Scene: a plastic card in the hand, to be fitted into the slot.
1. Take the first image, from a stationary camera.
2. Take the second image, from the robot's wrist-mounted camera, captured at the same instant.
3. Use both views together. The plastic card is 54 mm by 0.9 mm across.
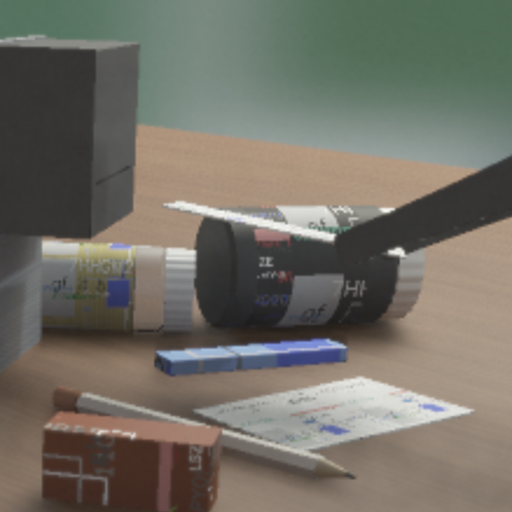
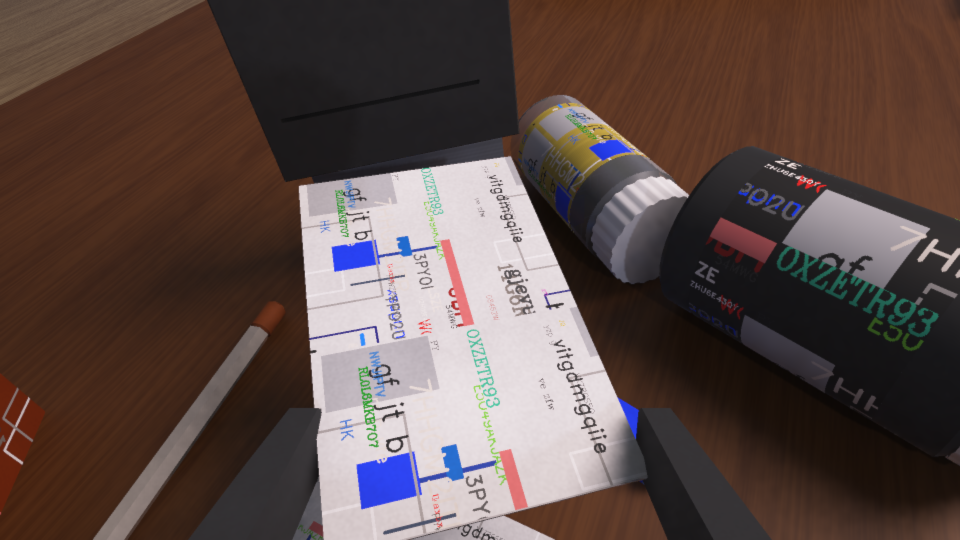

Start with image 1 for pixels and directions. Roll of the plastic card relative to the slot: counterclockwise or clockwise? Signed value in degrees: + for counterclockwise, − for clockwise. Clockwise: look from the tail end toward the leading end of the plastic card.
-7
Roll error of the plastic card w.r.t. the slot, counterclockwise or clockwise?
Clockwise
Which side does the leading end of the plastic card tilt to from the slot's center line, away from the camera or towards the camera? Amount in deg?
Towards, 4°
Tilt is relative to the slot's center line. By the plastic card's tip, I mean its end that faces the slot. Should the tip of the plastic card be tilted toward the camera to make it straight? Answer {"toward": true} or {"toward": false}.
{"toward": false}
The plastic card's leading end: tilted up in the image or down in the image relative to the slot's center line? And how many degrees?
Up, 8°
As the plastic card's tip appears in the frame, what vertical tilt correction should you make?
Tip tilted down
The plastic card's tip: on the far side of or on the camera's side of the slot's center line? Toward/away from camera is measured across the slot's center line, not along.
Far side
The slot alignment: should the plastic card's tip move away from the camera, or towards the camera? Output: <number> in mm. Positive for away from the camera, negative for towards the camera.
-5
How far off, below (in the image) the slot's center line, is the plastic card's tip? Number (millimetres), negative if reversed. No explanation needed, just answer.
9
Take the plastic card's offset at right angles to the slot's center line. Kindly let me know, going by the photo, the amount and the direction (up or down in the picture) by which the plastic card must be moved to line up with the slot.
Up, 9 mm
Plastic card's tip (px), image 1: (171, 204)
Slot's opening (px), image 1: (113, 175)
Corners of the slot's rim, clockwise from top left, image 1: (96, 182), (129, 165), (129, 168), (96, 185)
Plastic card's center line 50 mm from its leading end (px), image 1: (305, 232)
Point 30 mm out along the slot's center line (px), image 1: (194, 179)
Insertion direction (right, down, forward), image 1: [-0.97, -0.12, 0.23]
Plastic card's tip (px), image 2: (408, 171)
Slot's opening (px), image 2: (381, 101)
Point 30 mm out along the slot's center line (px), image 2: (388, 158)
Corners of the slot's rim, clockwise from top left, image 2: (284, 118), (475, 80), (475, 84), (285, 122)
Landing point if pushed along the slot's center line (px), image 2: (401, 130)
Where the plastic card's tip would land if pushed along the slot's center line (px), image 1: (114, 200)
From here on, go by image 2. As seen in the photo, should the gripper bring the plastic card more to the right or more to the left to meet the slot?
It should bring it more to the left.
